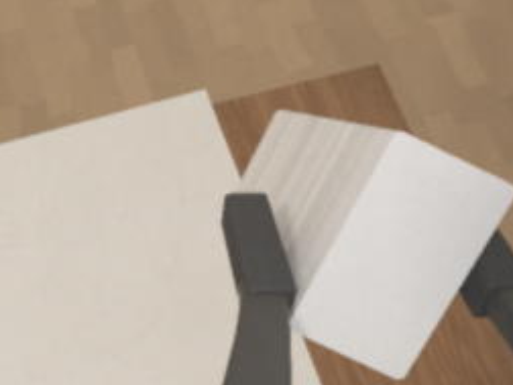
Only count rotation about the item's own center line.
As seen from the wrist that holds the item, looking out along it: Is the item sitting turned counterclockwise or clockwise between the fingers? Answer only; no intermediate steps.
clockwise
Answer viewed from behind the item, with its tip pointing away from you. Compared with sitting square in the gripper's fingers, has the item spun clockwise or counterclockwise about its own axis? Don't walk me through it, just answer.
clockwise
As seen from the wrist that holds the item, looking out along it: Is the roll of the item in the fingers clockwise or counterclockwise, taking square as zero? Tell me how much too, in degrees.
clockwise, 26°
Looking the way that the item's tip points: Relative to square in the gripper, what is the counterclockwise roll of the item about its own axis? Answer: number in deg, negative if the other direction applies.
-26
